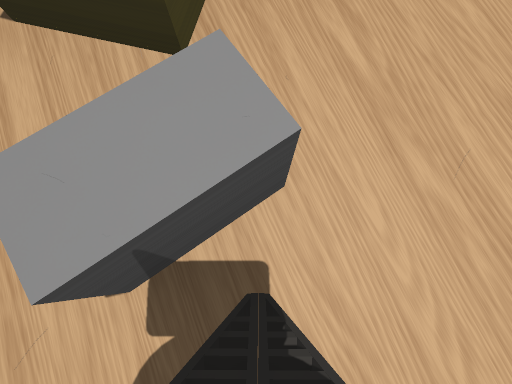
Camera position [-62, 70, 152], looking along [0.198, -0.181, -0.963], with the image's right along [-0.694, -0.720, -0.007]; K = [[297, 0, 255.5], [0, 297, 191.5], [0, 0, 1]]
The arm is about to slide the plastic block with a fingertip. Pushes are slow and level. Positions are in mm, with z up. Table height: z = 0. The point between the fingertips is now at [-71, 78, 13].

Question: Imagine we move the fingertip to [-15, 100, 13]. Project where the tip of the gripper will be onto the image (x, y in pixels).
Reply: [141, 245]

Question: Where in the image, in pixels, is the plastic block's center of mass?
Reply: [167, 180]

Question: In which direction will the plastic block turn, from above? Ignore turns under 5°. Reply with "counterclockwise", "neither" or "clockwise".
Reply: clockwise
